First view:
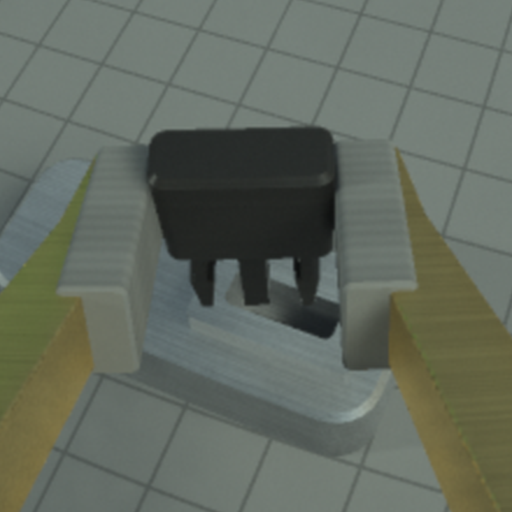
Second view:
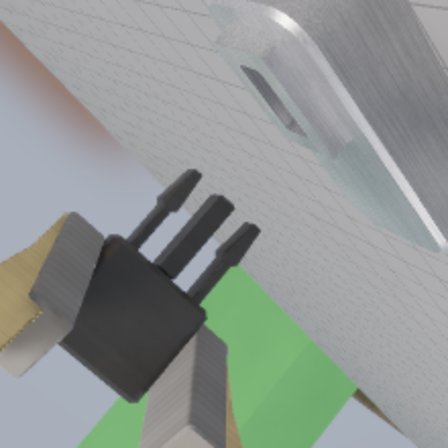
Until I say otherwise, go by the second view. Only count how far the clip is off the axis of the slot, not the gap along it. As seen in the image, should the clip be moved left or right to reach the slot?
Left
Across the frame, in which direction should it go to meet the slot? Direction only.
left
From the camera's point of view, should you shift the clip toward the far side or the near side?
The far side
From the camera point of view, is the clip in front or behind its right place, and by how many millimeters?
In front, 6.9 mm
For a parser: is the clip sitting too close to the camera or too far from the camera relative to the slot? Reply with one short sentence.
It is too close to the camera.
